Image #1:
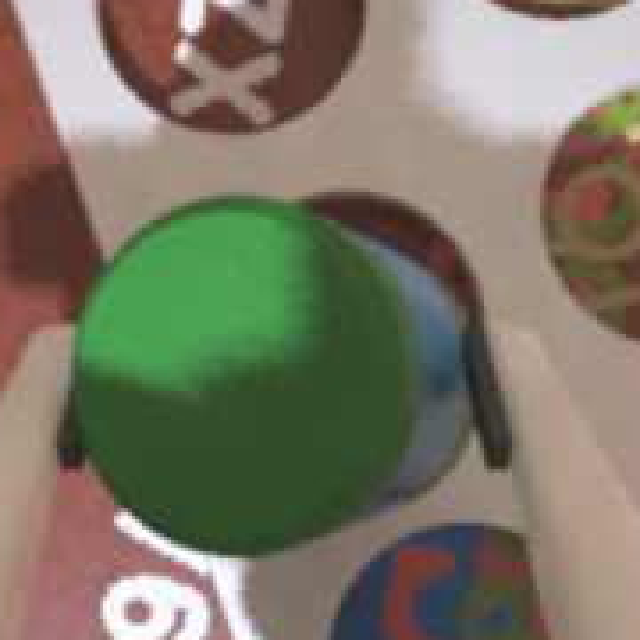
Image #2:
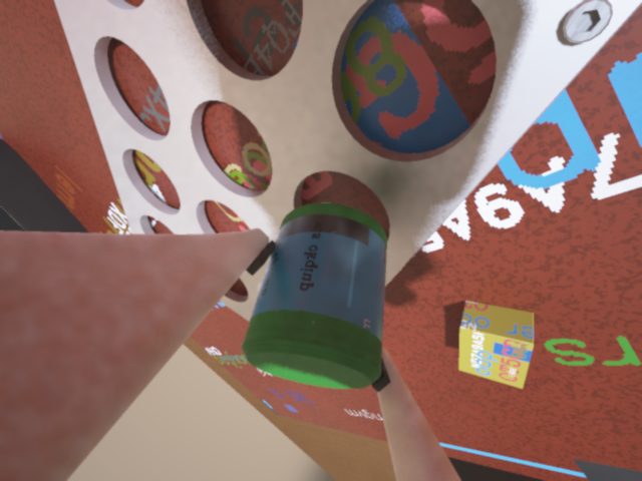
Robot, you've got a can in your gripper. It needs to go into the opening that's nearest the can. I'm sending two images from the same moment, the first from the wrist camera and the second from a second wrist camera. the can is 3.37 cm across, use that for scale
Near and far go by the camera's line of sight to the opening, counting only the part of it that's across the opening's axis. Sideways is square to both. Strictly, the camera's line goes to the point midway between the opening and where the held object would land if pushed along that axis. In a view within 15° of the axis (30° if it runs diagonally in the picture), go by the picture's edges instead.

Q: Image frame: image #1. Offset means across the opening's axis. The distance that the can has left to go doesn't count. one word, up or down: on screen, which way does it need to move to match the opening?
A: up

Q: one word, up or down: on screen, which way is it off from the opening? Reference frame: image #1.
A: down

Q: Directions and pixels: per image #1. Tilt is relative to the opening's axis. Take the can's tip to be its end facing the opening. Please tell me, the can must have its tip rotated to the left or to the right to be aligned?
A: To the left.

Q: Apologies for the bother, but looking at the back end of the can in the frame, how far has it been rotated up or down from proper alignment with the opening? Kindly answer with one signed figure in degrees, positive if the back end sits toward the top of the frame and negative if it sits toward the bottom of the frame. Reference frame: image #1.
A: -2°
